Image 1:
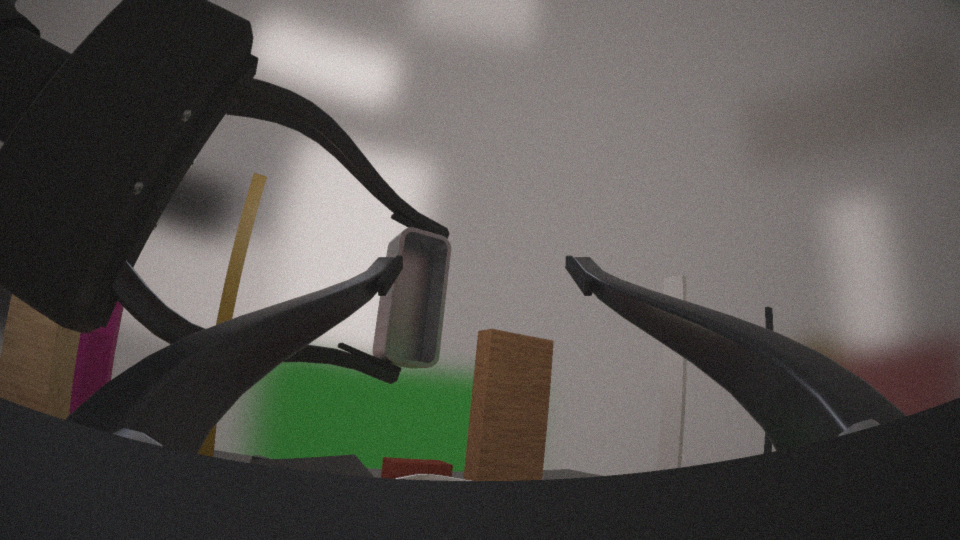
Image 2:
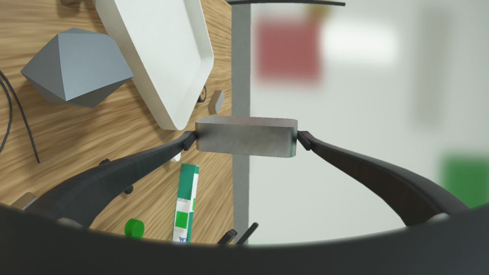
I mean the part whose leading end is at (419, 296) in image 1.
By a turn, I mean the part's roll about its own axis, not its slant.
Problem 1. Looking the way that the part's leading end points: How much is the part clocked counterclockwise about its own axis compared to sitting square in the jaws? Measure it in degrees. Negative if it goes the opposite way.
-13.1
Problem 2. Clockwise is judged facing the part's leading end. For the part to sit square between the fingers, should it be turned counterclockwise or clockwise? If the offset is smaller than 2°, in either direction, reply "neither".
Clockwise
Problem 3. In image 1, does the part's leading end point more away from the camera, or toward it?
Toward
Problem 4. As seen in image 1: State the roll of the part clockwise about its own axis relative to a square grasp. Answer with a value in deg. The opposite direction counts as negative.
-13.1
